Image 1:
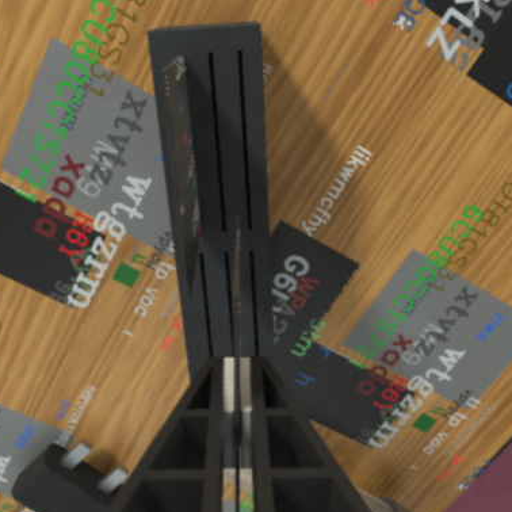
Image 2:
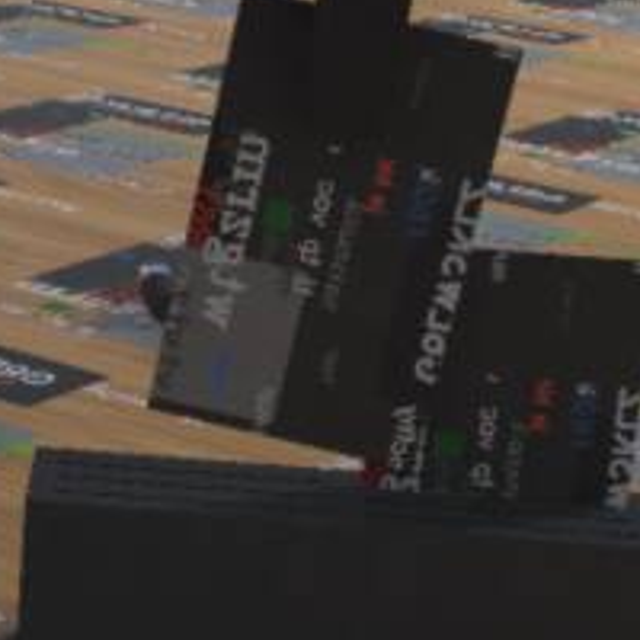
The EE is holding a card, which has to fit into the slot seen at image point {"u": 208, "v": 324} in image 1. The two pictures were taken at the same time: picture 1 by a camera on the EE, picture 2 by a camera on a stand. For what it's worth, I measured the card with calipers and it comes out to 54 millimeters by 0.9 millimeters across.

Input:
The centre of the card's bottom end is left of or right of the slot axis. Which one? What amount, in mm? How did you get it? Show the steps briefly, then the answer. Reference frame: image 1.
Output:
Tip at (238, 296), slot at (208, 324)
Gap along the axis ≈ 12.7 mm
Pushed straight in, it lands at (238, 280)
Its miss has a component of 28.5 px right
Scale that way ≈ 2.84 px/mm
Offset = 28.5 / 2.84 = 10.0 mm
Final answer: right, 10.0 mm
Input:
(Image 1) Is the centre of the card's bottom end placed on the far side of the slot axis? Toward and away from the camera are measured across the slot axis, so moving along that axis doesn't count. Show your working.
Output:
Image 1: tip at (238, 296), slot at (208, 324)
Image 2: tip at (278, 439), slot at (192, 472)
Let g be the gap along the axis, d the offset away from image 1's camera, and s the offset to the right in image 1
s ≈ 10.0 mm
In image 1 it looks -10.0 mm out along the axis: 0.47 g + 0.88 d - 0.04 s = -10.0
In image 2 it looks 8.0 mm out along the axis: 0.94 g + 0.03 d - 0.34 s = 8.0
Solving: g = 12.7 mm, d = -17.7 mm
Final answer: no
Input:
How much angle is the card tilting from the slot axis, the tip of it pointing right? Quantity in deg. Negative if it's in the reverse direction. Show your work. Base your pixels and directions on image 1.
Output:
Tip at (238, 296)
50 mm back along its center line: (237, 355)
If it were straight, that would be at (240, 380)
The difference has a component of 3.6 px left
At about 3.98 px/mm, that's 3.6 / 3.98 = 0.9 mm
Its back end leans asin(0.9 / 50) = 1° that way, so its tip points right
Final answer: 1
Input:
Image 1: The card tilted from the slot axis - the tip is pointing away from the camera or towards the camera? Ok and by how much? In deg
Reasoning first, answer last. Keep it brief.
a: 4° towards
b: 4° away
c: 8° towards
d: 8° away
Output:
If it were straight, the card would be seen about 25° from end-on
It's seen about 17° from end-on
Its back end leans 25 - 17 = 8° towards the camera, so its tip points away from the camera
Final answer: d
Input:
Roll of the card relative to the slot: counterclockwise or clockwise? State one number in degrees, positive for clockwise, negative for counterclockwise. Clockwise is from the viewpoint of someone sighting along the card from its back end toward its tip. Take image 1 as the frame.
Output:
3
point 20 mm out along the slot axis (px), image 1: (206, 352)
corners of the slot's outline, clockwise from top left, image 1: (199, 256), (203, 255), (216, 385), (212, 385)
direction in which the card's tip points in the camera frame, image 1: [-0.02, -0.34, 0.94]
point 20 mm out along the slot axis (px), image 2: (199, 379)
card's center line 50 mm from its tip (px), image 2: (338, 199)
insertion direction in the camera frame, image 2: [-0.06, 0.94, 0.32]
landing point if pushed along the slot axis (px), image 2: (273, 498)
